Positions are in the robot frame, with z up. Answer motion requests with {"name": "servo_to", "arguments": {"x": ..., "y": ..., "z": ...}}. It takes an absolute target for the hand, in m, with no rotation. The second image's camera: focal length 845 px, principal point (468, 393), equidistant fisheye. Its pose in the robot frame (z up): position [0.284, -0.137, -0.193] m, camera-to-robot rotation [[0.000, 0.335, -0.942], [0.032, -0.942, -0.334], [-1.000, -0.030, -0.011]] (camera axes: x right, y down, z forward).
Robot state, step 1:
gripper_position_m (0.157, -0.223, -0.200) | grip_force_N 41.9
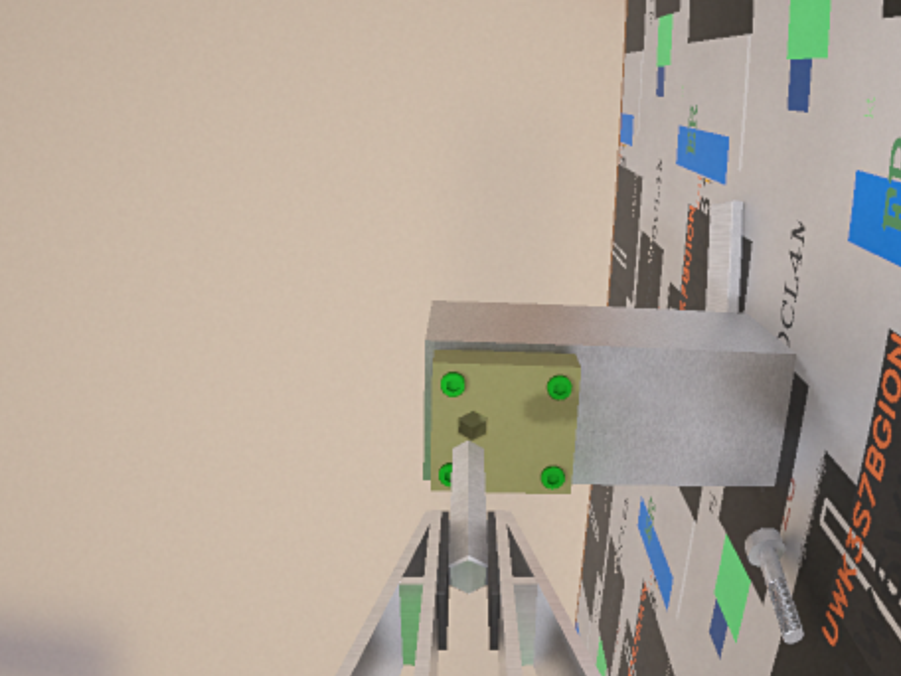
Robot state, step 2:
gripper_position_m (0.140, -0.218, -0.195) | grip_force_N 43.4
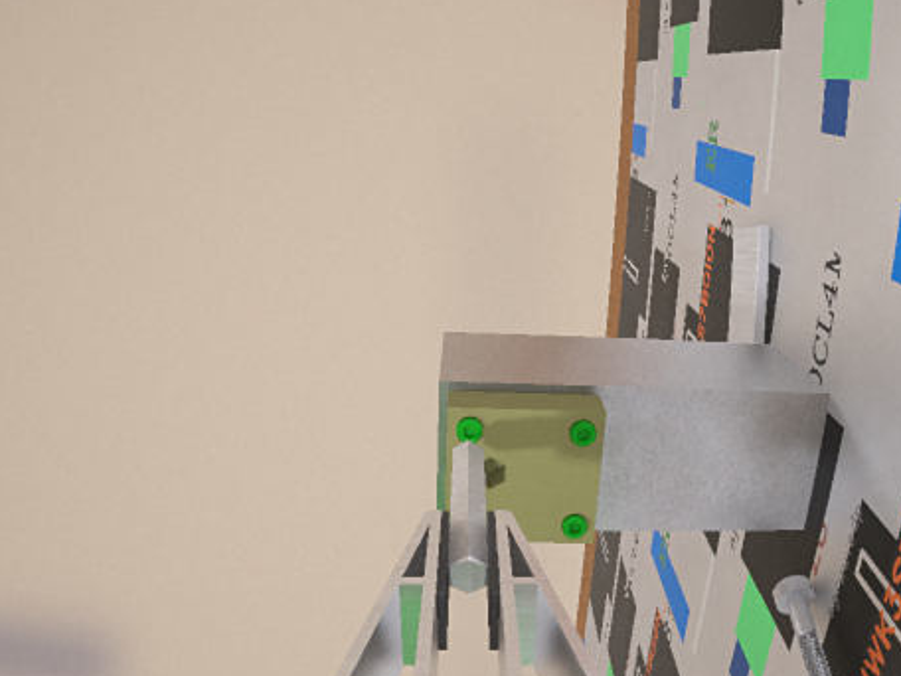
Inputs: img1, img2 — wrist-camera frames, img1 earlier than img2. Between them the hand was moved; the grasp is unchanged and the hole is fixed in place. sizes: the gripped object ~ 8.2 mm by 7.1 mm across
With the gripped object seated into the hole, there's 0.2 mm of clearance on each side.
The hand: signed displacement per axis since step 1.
(-0.017, 0.005, 0.005)

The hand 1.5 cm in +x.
{"name": "servo_to", "arguments": {"x": 0.155, "y": -0.218, "z": -0.195}}

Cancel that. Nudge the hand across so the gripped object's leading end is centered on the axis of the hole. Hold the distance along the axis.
{"name": "servo_to", "arguments": {"x": 0.140, "y": -0.228, "z": -0.201}}
